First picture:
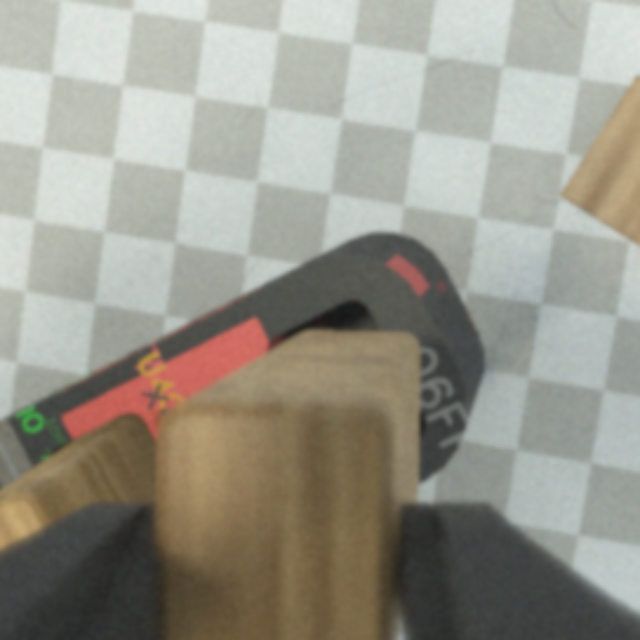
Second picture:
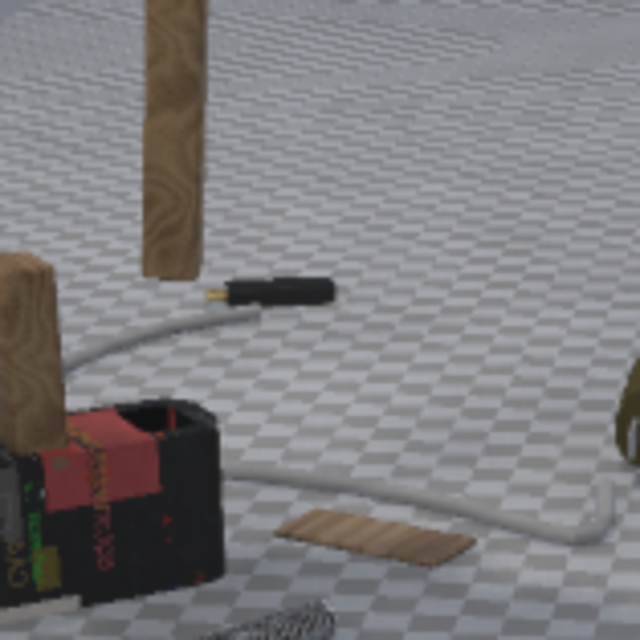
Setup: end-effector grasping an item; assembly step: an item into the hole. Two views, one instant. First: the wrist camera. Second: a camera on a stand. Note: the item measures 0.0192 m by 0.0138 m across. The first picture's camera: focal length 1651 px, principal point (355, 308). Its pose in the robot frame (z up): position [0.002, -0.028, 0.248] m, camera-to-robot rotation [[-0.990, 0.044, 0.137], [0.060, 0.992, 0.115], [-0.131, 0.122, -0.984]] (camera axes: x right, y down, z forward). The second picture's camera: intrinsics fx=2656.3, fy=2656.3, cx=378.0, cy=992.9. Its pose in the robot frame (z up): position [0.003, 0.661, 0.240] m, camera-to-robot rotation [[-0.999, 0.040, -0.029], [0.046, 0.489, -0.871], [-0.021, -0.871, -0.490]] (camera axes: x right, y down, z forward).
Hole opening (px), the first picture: (346, 388)
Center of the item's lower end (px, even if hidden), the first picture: (355, 420)
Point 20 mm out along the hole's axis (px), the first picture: (322, 417)
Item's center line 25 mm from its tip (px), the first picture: (339, 448)
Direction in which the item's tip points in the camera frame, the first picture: [0.06, -0.04, 1.00]
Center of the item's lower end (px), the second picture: (172, 274)
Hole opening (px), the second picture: (156, 418)
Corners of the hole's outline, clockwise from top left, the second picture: (113, 412), (167, 403), (199, 424), (144, 433)
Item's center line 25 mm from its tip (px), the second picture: (174, 169)
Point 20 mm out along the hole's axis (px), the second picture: (151, 339)
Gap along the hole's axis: 35.2 mm
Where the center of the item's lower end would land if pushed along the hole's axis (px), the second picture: (180, 415)
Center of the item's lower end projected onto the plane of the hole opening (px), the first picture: (391, 368)

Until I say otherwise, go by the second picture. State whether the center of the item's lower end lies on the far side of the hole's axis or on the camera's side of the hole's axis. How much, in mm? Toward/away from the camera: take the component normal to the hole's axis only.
2.1 mm to the far side

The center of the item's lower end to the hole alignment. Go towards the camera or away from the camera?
Towards

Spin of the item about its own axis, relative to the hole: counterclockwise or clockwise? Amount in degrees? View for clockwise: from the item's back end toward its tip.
28° clockwise

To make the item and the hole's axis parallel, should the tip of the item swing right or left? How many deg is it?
5° right

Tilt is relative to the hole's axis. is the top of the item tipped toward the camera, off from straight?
no

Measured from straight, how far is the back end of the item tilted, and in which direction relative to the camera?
4°, away from the camera
